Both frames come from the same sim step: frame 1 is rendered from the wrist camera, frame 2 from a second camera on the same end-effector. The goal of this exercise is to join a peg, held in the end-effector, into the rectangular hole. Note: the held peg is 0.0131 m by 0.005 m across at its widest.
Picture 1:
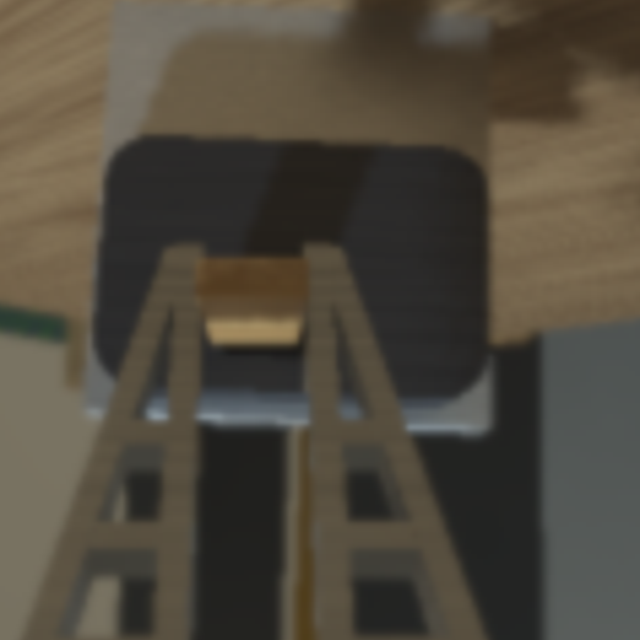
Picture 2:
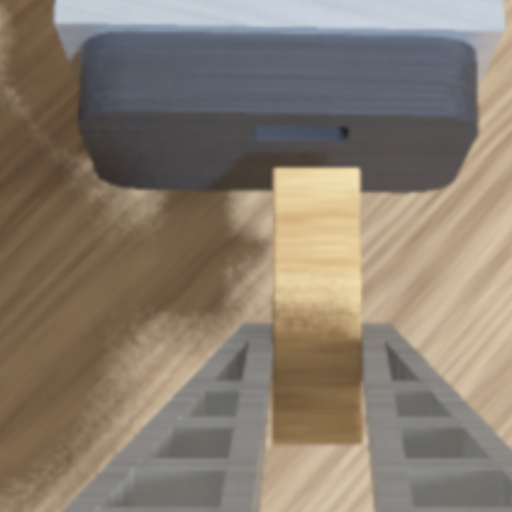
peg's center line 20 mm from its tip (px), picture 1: (253, 305)

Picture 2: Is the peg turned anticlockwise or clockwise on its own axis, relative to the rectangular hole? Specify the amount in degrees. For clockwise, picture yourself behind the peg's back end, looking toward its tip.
anticlockwise, 3°
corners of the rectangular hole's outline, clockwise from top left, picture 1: (222, 311), (318, 315), (317, 358), (220, 354)
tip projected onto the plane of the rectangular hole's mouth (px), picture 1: (254, 333)
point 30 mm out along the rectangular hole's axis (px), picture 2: (299, 324)
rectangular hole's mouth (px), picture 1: (270, 334)
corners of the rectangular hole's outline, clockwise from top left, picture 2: (252, 125), (350, 126), (347, 141), (252, 139)
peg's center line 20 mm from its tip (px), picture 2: (316, 299)
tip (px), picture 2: (316, 173)

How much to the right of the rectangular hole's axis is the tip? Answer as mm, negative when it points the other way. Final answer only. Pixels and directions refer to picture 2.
+2.4
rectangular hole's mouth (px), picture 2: (300, 133)
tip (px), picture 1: (254, 325)
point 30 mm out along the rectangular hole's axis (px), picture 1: (273, 292)
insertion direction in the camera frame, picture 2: [0.00, -0.97, 0.22]

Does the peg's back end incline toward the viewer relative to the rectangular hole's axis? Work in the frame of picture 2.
yes

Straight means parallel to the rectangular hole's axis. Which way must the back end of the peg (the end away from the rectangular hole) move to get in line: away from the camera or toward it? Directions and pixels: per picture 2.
Away from the camera
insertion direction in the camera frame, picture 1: [0.00, 0.21, 0.98]
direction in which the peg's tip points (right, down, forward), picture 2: [0.00, -0.96, 0.29]
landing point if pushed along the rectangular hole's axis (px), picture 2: (316, 133)
